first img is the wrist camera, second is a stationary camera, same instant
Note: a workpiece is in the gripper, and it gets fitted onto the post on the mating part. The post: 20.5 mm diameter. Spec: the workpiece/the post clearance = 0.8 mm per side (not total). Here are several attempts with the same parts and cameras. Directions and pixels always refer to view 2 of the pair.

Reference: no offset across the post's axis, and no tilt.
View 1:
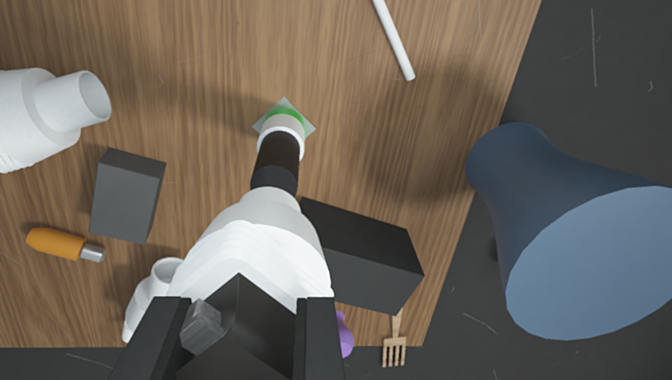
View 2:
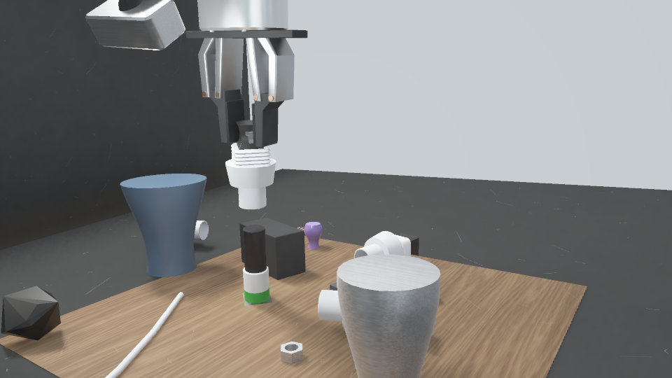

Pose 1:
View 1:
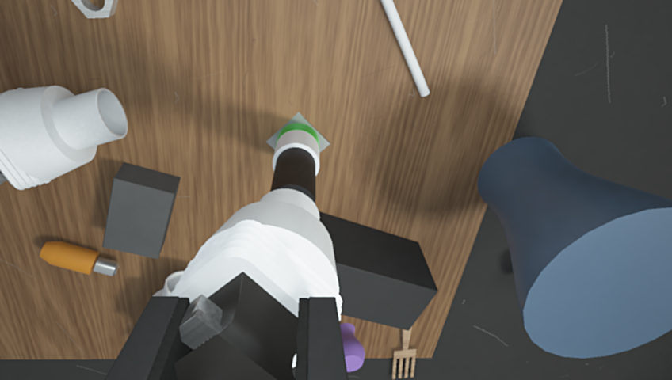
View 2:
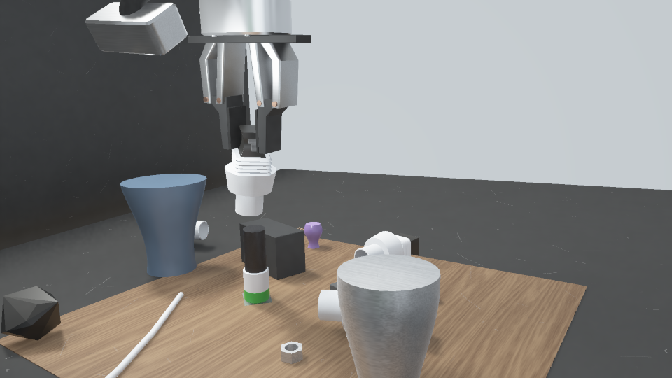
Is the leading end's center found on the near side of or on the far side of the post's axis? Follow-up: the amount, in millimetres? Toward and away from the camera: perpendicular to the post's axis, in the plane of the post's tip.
Near side, 5.1 mm
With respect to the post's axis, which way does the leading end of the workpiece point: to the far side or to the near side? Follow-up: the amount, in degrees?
Far side, 4°
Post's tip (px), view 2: [253, 228]
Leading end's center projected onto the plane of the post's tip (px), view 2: [250, 230]
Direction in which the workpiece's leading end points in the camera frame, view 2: [-0.10, 0.94, 0.33]
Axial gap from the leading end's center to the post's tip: 19.0 mm
